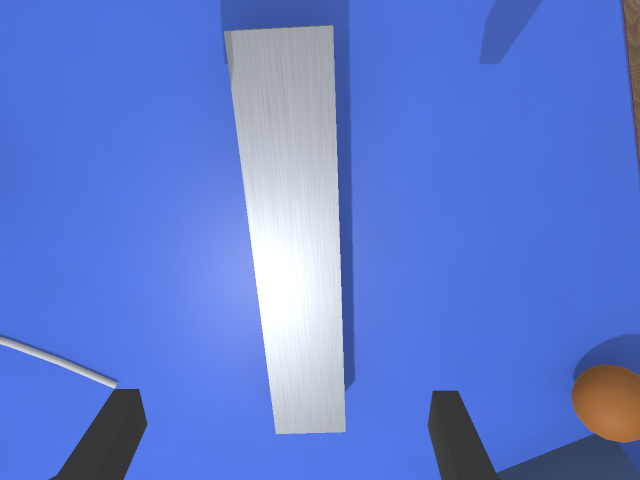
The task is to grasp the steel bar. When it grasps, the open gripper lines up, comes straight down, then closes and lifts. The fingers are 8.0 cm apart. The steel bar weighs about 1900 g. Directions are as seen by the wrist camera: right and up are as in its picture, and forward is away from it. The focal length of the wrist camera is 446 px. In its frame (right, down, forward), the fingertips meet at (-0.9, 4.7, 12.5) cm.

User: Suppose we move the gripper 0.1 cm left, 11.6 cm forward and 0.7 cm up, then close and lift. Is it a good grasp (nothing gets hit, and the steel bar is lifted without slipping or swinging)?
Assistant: No

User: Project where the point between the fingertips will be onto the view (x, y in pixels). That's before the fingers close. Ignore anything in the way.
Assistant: (300, 314)

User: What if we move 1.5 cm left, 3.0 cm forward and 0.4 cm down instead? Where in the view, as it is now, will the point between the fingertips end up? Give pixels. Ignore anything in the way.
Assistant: (249, 386)

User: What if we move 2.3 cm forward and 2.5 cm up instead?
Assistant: (291, 305)

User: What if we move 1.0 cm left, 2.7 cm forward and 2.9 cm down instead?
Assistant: (263, 464)

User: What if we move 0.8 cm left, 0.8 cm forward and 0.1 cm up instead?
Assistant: (263, 393)
